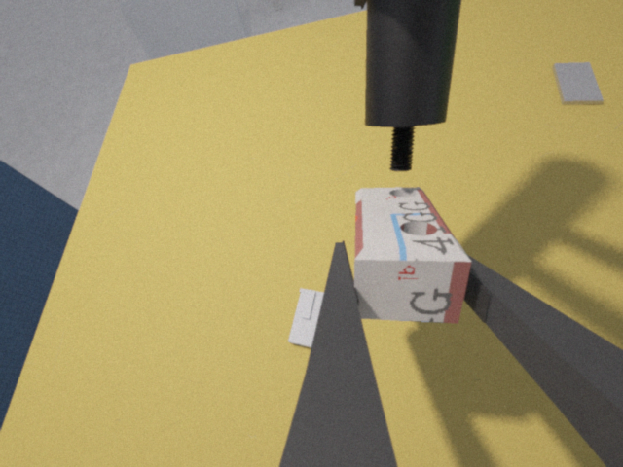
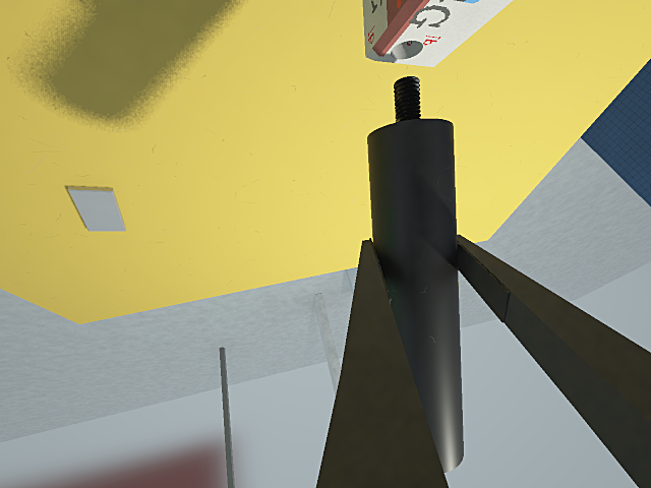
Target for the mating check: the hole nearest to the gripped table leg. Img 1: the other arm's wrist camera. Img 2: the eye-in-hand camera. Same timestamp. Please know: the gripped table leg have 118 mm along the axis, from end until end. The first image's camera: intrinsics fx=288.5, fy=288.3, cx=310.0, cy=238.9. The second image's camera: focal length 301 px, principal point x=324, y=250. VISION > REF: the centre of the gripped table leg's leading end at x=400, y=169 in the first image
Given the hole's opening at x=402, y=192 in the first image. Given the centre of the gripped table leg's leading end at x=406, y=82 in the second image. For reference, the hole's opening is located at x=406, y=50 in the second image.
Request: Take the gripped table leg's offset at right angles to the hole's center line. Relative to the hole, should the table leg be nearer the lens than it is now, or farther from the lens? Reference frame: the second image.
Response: Nearer

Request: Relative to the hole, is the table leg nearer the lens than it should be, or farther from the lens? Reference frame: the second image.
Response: Farther

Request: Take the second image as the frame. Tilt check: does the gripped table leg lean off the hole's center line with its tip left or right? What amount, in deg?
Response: 0°
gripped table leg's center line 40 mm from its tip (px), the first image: x=410, y=34
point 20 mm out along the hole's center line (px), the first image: x=407, y=134
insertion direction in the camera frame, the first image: [0.07, 0.89, 0.44]
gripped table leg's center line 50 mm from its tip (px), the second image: x=413, y=243
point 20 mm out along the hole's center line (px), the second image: x=409, y=118
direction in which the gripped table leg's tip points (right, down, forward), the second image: [-0.06, -1.00, -0.07]
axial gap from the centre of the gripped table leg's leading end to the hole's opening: 8.0 mm
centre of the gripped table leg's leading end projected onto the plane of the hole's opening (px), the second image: x=405, y=55
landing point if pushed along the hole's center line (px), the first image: x=399, y=191
